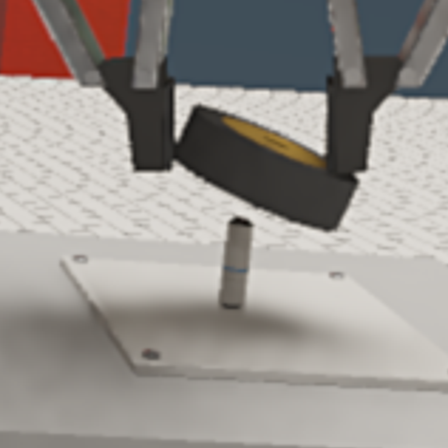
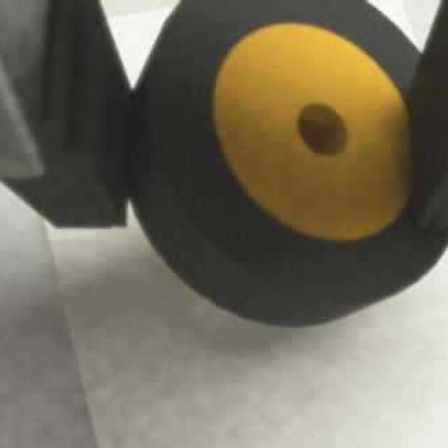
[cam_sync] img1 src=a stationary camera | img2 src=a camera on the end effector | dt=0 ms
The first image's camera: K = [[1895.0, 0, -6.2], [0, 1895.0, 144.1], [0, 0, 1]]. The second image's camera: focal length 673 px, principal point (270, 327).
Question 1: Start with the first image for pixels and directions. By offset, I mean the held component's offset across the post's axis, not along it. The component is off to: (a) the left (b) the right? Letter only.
b

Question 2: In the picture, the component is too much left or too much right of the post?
Too much right

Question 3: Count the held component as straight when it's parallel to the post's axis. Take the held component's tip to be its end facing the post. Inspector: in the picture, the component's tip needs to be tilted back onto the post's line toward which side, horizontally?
Right

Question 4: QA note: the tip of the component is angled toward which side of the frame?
Left

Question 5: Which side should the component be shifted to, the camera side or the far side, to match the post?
The far side, 8.4 mm.
